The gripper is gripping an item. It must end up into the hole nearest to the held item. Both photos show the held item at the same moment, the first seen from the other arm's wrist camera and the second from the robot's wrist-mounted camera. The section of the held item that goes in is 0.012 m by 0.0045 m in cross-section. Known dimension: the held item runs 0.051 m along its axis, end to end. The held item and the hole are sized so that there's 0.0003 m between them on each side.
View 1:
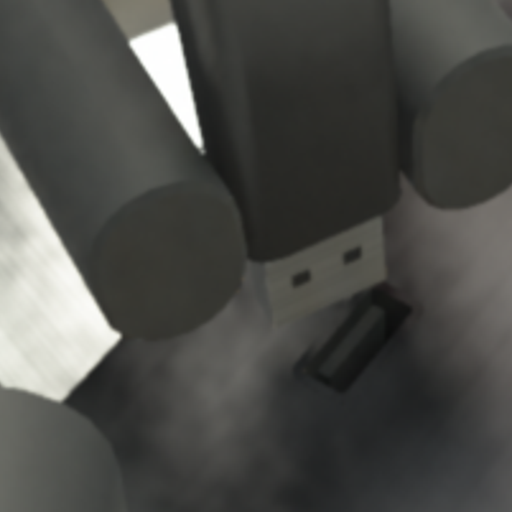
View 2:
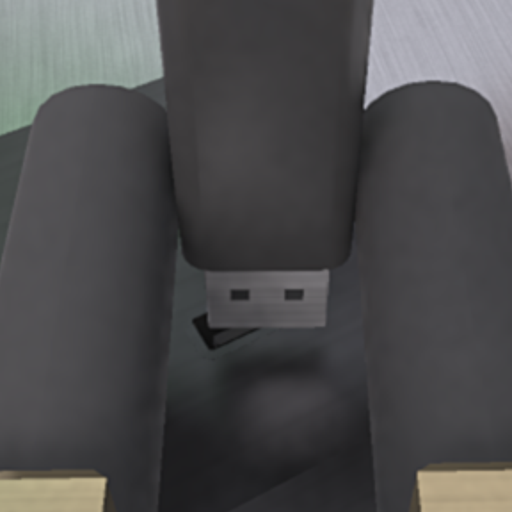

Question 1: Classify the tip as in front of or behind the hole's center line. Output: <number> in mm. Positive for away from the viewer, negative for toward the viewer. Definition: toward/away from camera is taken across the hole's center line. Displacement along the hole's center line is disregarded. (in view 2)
-3.8
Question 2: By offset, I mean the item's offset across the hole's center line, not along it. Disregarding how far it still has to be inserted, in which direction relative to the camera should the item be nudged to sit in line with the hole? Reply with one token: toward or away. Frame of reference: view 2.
away
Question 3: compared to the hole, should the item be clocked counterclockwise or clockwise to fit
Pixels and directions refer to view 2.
counterclockwise
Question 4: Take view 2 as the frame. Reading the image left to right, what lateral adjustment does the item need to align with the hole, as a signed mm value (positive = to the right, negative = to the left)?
-1.7 mm
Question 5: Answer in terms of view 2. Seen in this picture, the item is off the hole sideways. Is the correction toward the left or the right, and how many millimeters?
Toward the left, 1.7 mm
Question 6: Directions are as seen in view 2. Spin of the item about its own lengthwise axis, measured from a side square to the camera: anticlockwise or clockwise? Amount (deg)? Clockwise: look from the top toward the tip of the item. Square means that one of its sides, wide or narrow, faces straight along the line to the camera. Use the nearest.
0°
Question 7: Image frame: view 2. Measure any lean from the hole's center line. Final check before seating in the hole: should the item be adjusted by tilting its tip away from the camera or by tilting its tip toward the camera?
It should be adjusted by tilting its tip 2° toward the camera.
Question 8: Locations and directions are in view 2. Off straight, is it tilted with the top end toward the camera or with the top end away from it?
Top toward
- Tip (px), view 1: (321, 288)
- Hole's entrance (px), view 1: (358, 339)
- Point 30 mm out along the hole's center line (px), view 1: (352, 120)
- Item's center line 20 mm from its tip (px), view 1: (300, 141)
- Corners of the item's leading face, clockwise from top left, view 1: (254, 297), (365, 248), (387, 279), (275, 330)
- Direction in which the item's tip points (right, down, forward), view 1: [0.05, 0.48, 0.87]
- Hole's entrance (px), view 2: (251, 312)
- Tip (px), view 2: (267, 310)
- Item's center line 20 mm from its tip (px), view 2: (266, 177)
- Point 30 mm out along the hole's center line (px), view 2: (231, 105)
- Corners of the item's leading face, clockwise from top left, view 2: (210, 293), (324, 293), (325, 328), (208, 328)
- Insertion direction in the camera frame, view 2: [0.02, 0.70, 0.71]
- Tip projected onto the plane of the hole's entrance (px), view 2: (269, 339)
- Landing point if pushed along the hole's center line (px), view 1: (323, 320)
